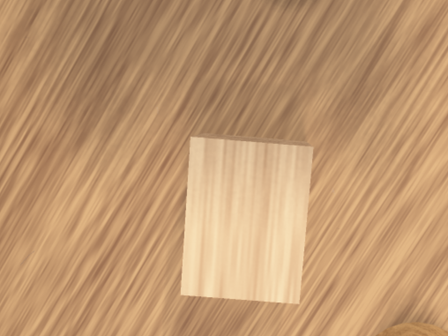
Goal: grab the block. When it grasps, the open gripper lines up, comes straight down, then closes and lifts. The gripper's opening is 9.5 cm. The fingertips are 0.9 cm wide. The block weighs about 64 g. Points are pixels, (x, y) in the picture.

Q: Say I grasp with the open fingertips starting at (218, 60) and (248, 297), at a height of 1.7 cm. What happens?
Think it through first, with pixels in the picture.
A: Way in: clear.
The fingers overlap it by 2.6 cm from their tips.
Width at the pads: 5.9 cm
Once gripped, the pads press on it about 10° from head-on.
Weight: about 64 g
Center of mass: (248, 212), 0.5 cm horizontally from the middle of where it's gripped
The pads can hold that.
Answer: It's held firmly, and lifts cleanly.
